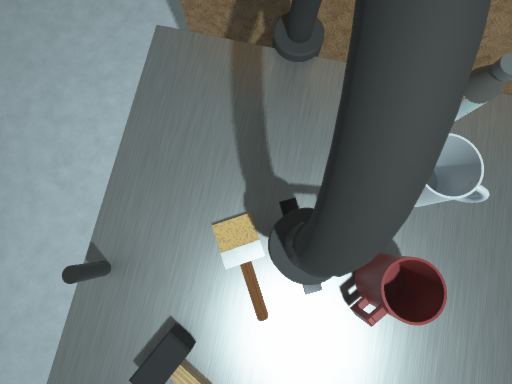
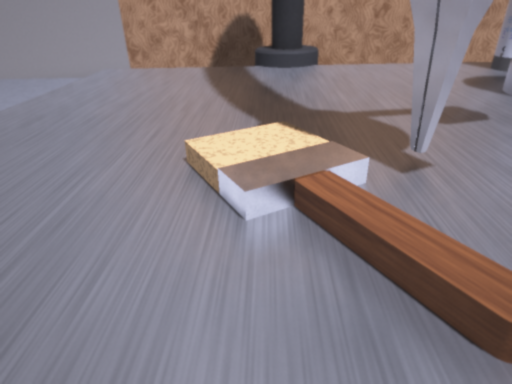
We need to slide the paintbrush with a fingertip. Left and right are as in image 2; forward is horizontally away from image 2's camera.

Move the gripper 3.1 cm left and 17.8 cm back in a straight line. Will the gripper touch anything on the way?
Yes.
